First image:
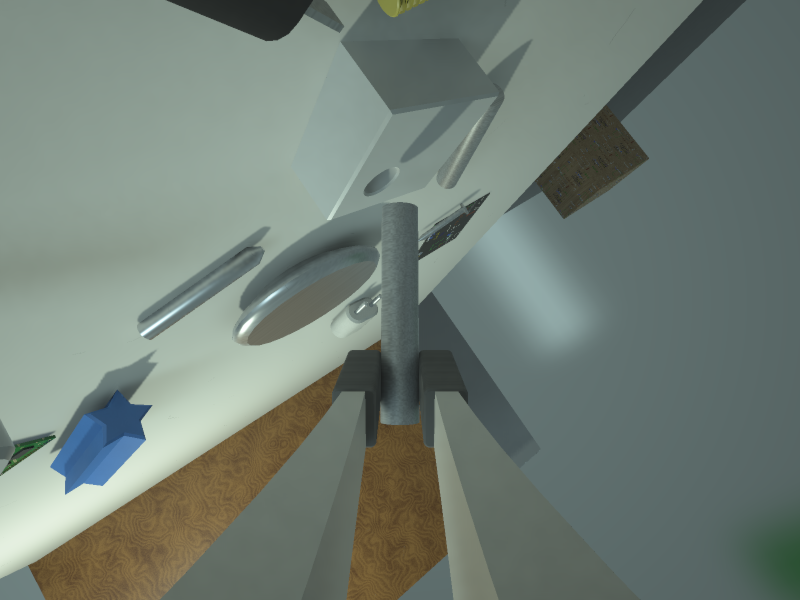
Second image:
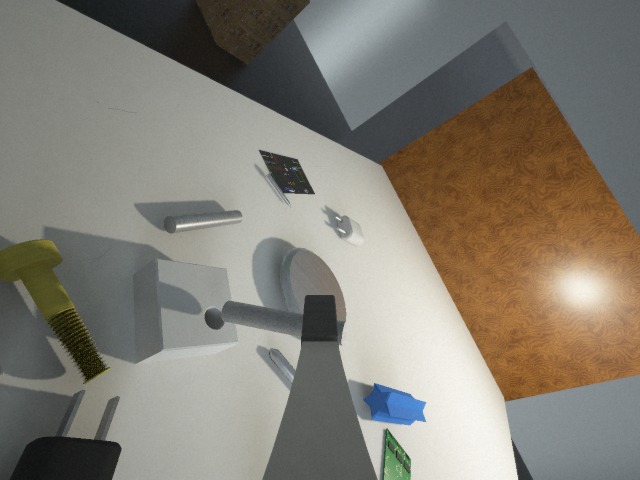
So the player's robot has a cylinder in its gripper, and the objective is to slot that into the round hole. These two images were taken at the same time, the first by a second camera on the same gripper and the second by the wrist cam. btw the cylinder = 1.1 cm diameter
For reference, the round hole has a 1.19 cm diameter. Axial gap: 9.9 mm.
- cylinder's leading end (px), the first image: (400, 208)
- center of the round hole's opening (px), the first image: (381, 182)
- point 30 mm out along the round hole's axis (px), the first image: (437, 261)
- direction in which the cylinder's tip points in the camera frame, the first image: [0.00, -0.99, 0.13]
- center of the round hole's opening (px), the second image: (214, 317)
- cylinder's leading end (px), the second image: (227, 311)
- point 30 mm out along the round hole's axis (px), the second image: (253, 297)
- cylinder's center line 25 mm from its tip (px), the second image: (270, 319)
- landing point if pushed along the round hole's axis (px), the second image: (215, 317)
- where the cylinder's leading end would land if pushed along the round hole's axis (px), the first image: (381, 182)
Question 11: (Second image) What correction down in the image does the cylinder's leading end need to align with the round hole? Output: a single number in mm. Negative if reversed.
0.1
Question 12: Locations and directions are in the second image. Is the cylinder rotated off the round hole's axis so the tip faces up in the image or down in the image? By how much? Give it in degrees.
up, 33°
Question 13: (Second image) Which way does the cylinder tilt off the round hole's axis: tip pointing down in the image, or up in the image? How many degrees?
up, 33°
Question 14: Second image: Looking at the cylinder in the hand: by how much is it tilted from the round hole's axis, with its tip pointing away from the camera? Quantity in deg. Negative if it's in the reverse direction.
-8
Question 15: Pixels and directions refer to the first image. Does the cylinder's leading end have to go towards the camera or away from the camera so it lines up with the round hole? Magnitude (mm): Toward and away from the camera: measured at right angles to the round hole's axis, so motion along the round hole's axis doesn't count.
towards, 0.5 mm
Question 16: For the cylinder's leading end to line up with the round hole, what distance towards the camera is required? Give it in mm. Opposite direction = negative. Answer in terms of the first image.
0.5
